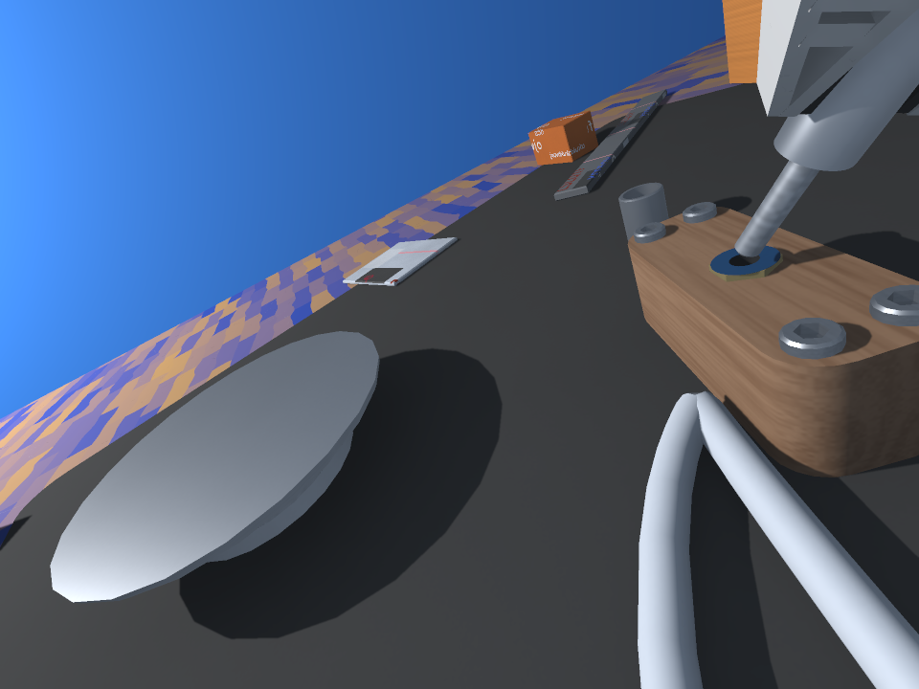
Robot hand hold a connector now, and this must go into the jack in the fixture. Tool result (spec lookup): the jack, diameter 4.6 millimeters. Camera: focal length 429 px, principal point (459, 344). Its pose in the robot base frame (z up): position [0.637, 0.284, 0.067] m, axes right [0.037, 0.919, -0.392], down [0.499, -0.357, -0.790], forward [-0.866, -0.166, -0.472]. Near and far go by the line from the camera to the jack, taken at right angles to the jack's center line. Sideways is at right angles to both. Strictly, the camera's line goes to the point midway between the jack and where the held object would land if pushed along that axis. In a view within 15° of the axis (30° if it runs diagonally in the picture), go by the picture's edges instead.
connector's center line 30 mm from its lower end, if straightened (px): (728, 56)
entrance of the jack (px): (744, 259)

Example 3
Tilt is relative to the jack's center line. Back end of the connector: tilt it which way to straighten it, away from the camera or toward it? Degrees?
Away from the camera, 13°

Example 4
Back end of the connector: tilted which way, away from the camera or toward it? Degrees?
Toward the camera, 13°
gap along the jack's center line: 3.0 mm

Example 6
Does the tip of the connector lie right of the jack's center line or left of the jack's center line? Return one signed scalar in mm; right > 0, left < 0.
0.3
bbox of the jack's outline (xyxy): [729, 253, 759, 266]

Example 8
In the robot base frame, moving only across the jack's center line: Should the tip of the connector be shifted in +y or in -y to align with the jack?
+y

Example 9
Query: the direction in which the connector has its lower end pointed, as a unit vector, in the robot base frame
[-0.40, -0.33, -0.85]
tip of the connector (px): (745, 251)
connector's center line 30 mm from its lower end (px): (883, 49)
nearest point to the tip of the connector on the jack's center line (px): (742, 244)
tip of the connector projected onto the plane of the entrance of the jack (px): (746, 266)
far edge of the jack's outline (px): (743, 253)

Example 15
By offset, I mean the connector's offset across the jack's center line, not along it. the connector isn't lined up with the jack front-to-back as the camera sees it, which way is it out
forward, toward the camera

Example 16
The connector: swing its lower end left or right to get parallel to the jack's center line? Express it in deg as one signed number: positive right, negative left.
29

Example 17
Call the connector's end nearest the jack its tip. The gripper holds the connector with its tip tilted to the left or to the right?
The tip is tilted to the left.

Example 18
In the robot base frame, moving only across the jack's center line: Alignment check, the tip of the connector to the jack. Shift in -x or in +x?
-x
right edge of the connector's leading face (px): (754, 253)

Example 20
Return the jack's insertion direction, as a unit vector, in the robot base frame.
[0.00, 0.00, -1.00]

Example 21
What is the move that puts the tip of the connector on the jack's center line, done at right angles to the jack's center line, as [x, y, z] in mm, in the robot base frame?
[-2.4, 1.0, 0.0]
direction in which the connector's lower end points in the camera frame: [0.02, 0.59, 0.81]
